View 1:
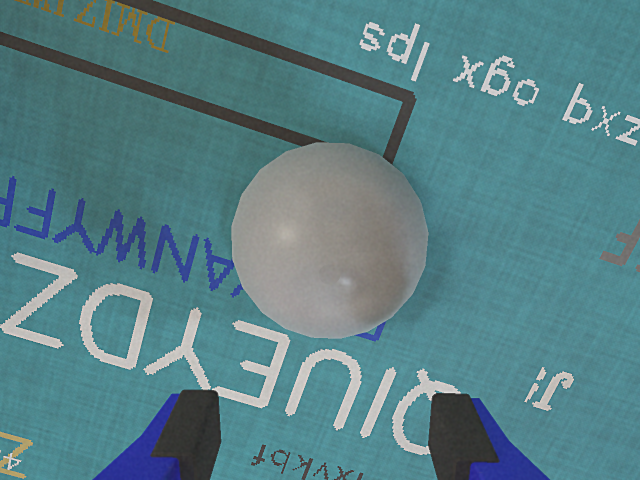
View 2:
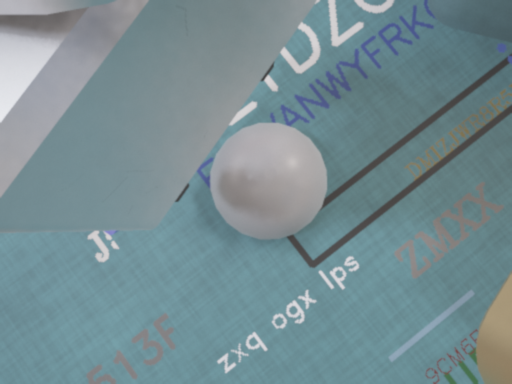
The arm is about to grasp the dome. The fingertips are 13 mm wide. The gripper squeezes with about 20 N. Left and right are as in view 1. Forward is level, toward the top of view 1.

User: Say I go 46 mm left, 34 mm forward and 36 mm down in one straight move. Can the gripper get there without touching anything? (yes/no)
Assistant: no
